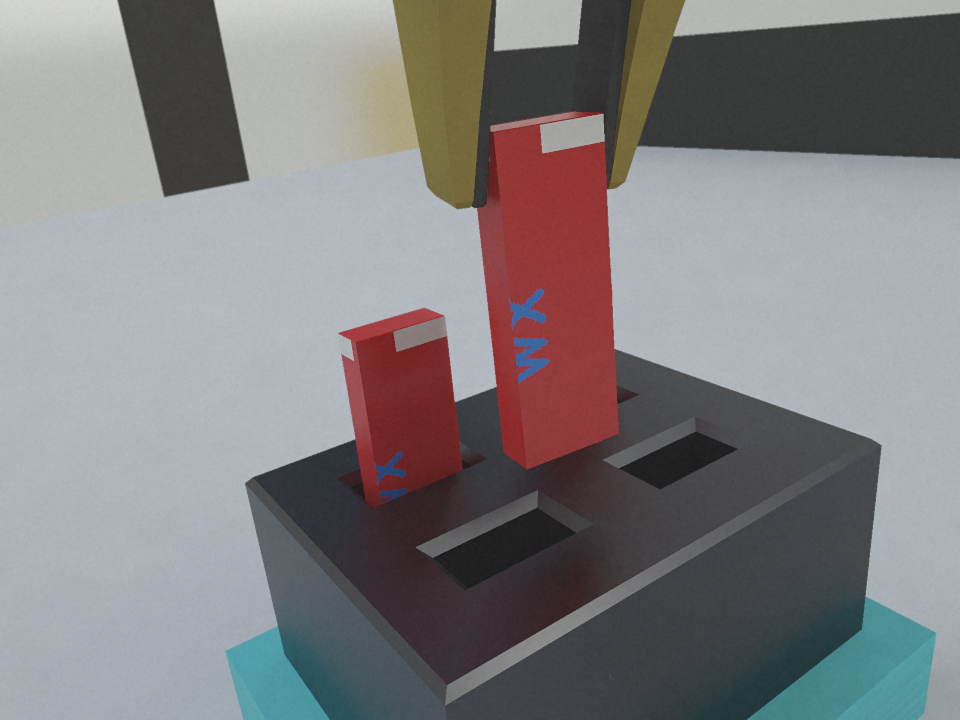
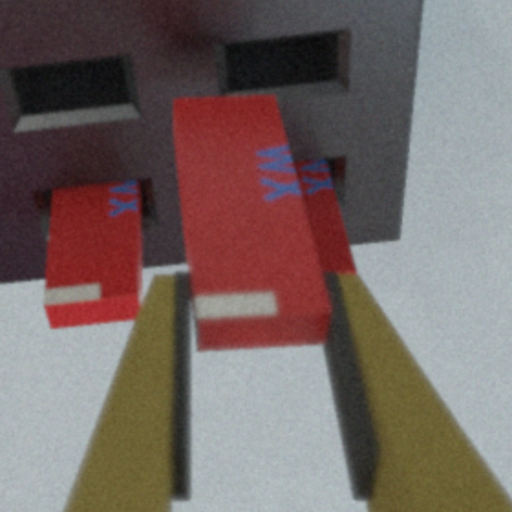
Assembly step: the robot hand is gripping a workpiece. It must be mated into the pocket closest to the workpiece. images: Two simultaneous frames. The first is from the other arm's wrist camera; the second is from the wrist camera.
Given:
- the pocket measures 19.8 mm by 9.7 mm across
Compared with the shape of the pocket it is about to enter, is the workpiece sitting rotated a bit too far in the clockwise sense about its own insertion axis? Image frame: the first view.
Yes
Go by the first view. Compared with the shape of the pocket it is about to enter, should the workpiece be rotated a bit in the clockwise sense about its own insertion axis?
No
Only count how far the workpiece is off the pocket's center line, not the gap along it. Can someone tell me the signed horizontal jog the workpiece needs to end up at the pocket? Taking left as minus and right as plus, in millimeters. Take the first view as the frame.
-9.5 mm
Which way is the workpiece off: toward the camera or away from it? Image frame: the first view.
Away from the camera, 6.5 mm.
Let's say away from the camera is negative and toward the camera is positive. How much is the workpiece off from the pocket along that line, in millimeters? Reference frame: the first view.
-6.5 mm
